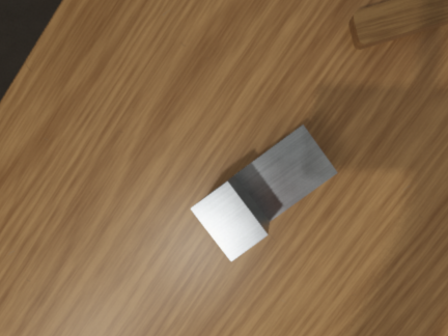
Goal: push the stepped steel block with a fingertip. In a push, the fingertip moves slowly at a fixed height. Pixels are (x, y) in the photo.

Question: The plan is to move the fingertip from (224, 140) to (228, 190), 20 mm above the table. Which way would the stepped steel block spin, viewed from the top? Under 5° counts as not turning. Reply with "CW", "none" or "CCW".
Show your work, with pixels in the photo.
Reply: In the photo, it goes mostly down.
The center of mass is at (254, 197).
The push's line passes left of the center of mass.
Pushing down, left of the center of mass, turns it counterclockwise.
Answer: CCW
